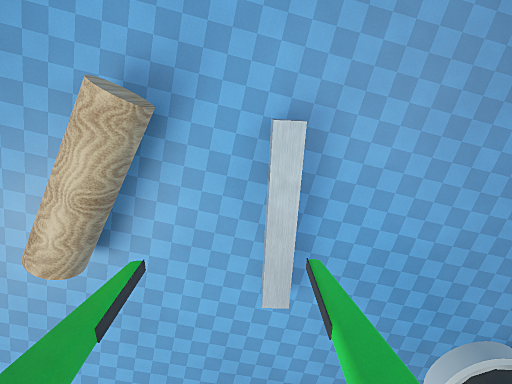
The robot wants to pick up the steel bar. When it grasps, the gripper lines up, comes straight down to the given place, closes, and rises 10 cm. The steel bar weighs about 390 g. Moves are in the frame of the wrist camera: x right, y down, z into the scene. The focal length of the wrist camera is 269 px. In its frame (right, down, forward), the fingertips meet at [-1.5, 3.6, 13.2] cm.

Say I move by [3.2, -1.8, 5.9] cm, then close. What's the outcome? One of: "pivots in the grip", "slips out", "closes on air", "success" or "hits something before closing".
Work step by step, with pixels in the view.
Open fingertips: [224, 216] and [335, 215]
Their height above the table: 0.4 cm
Way in: clear.
The fingers overlap it by 1.5 cm from their tips.
Width at the pads: 1.9 cm
Once gripped, the pads press on it head-on.
Weight: about 390 g
Center of mass: [280, 219], 0.1 cm horizontally from the middle of where it's gripped
The pads can hold that.
Answer: success

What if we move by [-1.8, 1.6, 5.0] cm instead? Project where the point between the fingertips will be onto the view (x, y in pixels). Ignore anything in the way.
[208, 268]

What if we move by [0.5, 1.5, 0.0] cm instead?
[235, 294]
